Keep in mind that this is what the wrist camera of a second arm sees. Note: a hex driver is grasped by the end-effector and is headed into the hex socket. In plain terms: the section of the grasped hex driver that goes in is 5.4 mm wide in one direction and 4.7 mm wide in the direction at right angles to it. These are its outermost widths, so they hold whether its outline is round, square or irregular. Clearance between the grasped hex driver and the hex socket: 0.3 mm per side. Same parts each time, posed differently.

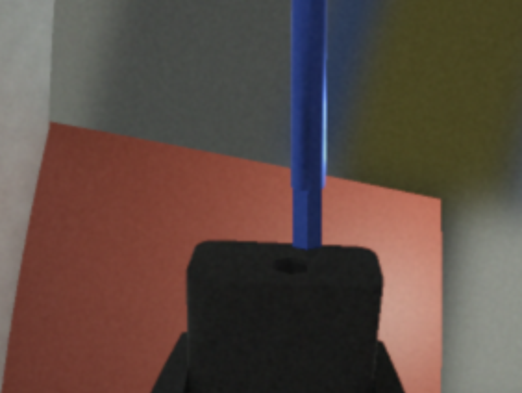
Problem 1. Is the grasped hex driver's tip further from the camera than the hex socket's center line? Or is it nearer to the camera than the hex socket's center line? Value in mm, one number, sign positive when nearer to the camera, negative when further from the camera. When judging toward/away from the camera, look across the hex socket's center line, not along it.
3.2
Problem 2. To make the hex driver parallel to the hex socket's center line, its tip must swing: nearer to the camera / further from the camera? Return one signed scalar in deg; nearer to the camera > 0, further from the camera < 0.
-0.9
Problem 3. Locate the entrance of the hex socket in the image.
(292, 265)
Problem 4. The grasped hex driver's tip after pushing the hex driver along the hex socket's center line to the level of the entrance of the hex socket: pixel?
(305, 273)

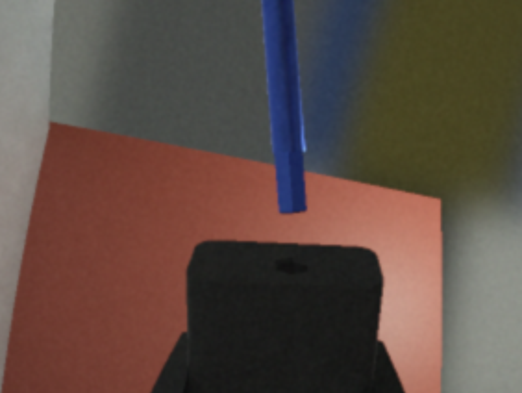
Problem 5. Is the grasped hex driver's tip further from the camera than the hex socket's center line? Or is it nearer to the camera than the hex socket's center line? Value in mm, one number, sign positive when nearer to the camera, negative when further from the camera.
0.0
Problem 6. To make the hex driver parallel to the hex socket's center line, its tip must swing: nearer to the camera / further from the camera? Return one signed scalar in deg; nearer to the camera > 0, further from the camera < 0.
-13.5
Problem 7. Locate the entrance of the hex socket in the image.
(292, 265)
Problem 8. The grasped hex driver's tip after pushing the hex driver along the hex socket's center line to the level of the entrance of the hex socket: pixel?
(290, 265)

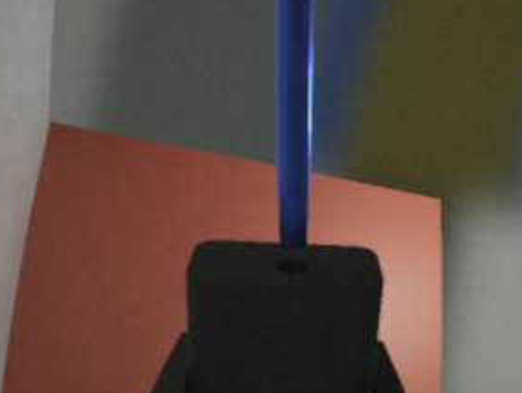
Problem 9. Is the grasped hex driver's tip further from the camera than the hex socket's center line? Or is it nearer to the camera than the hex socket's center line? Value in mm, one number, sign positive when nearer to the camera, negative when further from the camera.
-0.2
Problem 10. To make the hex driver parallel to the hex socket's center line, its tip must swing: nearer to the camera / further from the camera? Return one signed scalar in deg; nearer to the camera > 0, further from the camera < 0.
11.6
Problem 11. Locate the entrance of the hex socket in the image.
(292, 265)
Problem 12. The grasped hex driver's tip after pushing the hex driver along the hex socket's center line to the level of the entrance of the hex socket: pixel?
(291, 265)

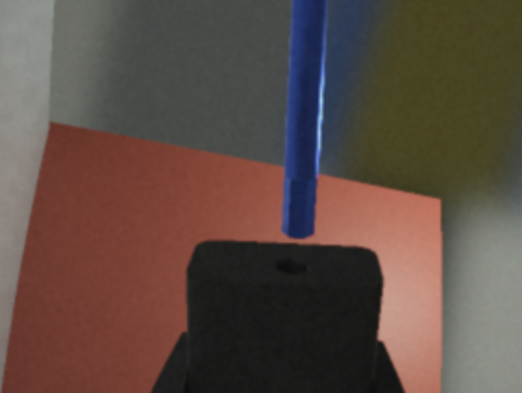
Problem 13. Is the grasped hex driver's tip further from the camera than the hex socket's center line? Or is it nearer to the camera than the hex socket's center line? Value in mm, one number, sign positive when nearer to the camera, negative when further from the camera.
2.8
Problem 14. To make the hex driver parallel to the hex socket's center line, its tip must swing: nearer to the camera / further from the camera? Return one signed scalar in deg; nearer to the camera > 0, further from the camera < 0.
0.0
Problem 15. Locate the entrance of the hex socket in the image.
(292, 265)
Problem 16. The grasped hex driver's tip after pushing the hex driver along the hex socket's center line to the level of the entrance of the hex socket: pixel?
(295, 272)

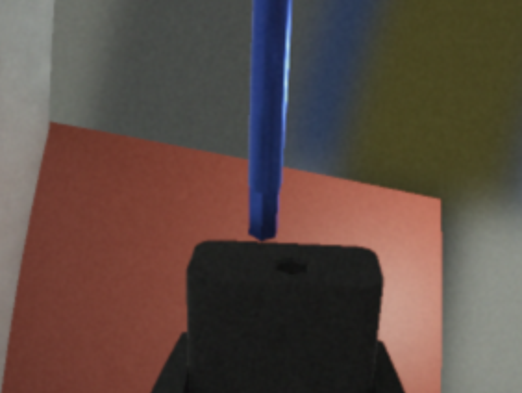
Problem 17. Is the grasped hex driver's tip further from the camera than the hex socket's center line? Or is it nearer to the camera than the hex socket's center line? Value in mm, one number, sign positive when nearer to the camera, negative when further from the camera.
-0.4
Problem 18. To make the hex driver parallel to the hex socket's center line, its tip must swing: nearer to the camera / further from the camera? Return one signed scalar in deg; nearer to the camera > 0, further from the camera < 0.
17.7
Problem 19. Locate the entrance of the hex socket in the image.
(292, 265)
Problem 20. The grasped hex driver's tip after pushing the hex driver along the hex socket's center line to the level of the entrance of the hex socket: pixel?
(262, 263)

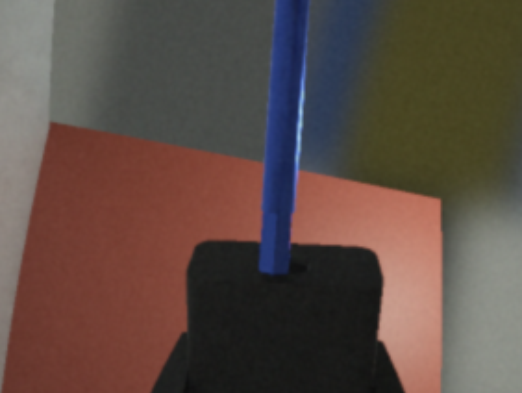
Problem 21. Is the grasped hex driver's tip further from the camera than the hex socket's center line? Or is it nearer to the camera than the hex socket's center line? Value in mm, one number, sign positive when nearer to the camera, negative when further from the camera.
5.7
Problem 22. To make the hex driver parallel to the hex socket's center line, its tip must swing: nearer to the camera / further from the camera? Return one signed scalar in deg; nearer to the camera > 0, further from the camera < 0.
-8.8
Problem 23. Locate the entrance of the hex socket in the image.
(292, 265)
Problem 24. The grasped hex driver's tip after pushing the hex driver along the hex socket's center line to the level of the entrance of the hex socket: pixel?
(273, 278)

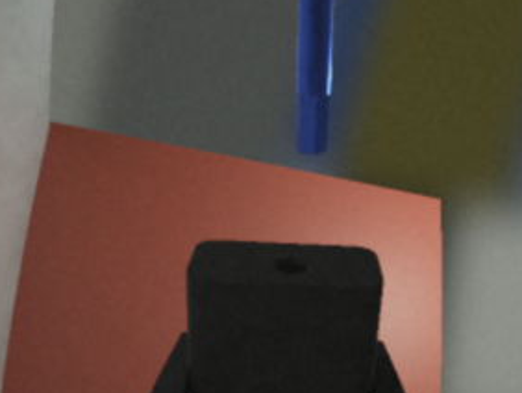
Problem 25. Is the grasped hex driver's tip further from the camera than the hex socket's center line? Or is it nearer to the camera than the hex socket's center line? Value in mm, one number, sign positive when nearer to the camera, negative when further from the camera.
-2.7
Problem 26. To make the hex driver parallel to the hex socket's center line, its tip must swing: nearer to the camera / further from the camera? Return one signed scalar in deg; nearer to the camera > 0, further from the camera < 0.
9.2
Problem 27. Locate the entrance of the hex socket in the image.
(292, 265)
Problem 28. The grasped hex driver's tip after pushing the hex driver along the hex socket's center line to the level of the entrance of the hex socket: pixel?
(305, 259)
